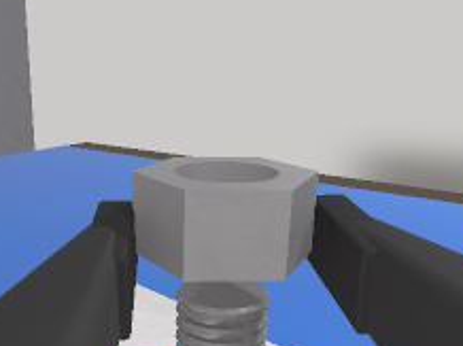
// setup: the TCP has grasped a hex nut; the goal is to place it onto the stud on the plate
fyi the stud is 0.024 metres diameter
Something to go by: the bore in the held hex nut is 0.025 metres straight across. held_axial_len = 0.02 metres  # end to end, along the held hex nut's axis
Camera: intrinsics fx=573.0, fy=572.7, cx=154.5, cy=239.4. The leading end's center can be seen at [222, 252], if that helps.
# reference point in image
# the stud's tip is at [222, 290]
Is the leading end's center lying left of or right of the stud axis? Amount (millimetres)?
0 mm
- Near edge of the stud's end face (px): [222, 308]
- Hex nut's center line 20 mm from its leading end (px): [225, 172]
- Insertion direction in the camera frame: [0.00, 0.95, 0.32]
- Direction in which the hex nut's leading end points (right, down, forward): [0.00, 0.95, 0.32]
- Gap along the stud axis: 10 mm
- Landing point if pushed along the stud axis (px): [220, 290]
